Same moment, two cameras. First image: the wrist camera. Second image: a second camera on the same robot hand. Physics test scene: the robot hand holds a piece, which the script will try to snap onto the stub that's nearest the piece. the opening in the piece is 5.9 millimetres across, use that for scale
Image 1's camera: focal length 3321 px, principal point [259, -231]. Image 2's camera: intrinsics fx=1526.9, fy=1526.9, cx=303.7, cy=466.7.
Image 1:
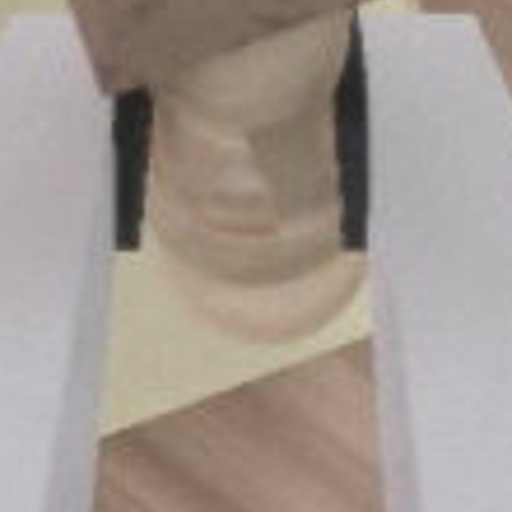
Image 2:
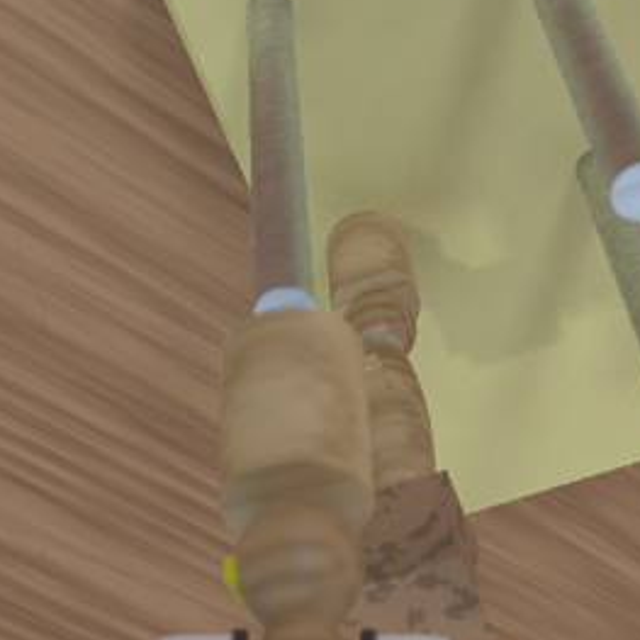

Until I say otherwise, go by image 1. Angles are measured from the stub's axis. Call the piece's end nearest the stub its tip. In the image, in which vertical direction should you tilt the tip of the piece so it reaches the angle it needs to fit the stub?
Up
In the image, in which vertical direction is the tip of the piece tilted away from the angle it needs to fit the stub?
Down
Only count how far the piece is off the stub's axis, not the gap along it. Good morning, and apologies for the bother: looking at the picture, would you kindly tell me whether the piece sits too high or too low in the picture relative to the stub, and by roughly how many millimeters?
Too low, by 4 mm
